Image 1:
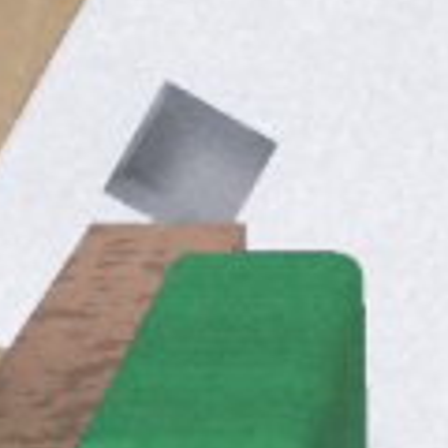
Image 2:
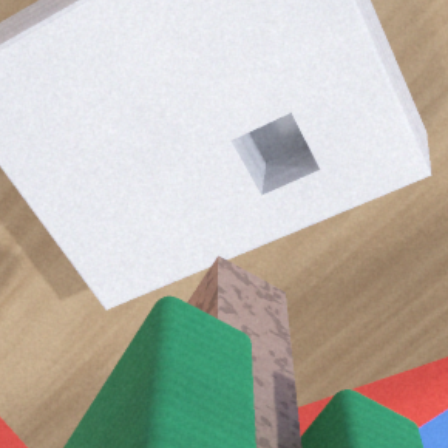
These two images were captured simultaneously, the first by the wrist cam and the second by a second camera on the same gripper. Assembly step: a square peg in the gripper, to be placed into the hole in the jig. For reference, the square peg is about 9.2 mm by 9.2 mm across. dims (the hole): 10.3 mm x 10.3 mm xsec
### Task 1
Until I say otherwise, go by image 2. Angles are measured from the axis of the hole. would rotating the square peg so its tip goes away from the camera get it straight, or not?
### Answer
no
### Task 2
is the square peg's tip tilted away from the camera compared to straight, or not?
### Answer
yes
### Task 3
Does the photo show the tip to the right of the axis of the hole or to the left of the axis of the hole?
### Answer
left
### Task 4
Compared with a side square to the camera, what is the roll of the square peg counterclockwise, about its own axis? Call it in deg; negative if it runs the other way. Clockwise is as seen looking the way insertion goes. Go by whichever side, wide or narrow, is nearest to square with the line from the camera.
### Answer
-32.2
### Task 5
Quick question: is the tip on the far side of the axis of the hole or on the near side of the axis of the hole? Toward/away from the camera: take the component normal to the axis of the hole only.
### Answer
near side
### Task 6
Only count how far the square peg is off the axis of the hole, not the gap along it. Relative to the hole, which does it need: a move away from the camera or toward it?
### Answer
away
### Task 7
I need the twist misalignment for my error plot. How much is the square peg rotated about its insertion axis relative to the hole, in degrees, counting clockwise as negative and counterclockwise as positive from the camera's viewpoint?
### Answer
30.4°
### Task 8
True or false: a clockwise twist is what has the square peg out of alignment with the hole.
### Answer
False
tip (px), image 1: [171, 294]
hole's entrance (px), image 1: [190, 167]
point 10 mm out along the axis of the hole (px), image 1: [173, 183]
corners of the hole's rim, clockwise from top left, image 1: [165, 78], [279, 143], [215, 255], [101, 191]
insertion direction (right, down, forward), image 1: [-0.02, -0.08, 1.00]
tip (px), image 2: [231, 303]
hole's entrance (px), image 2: [275, 155]
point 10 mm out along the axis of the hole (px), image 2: [271, 187]
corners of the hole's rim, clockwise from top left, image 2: [230, 140], [291, 112], [320, 169], [261, 195]
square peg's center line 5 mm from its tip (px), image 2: [232, 325]
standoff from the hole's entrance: 45.4 mm
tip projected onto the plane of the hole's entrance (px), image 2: [259, 129]
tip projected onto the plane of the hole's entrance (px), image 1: [246, 193]
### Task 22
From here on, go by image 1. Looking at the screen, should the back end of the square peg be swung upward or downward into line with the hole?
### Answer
upward
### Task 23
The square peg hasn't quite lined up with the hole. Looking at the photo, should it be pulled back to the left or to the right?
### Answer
It should be pulled back to the left.
